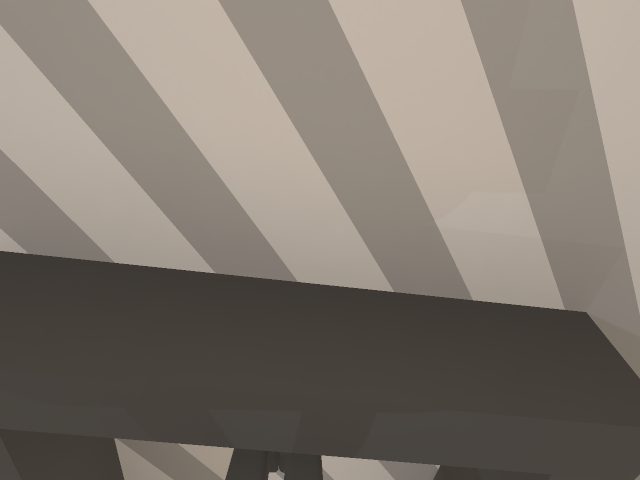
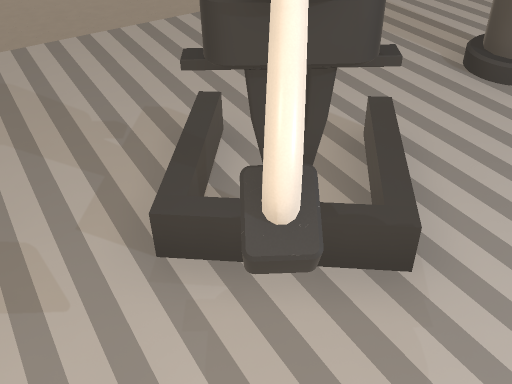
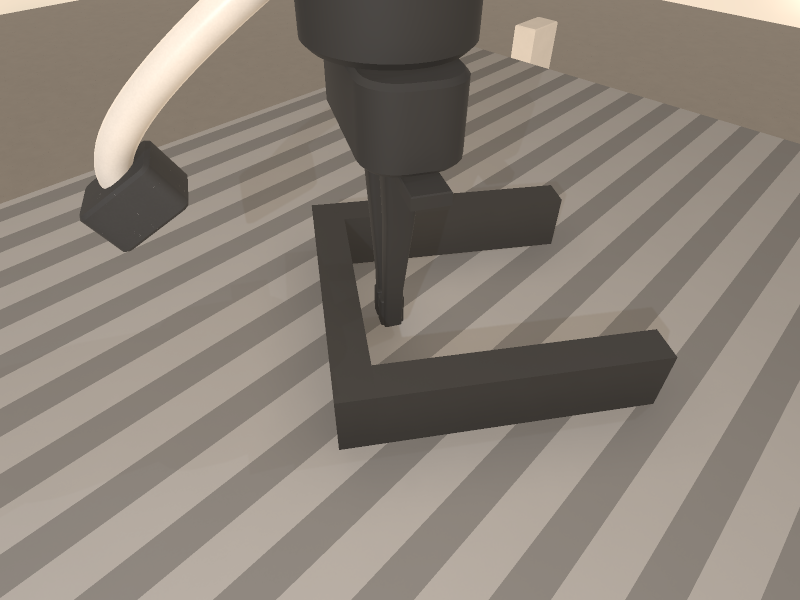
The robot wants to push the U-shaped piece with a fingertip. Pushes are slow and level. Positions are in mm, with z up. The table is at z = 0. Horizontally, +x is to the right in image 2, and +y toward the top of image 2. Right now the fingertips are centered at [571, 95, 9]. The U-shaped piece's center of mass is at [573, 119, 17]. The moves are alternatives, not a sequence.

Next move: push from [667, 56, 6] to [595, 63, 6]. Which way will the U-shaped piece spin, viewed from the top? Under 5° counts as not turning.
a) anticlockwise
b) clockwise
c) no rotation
b

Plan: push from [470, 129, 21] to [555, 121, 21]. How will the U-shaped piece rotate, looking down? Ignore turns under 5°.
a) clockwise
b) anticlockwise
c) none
c

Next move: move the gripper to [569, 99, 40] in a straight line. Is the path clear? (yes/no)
yes
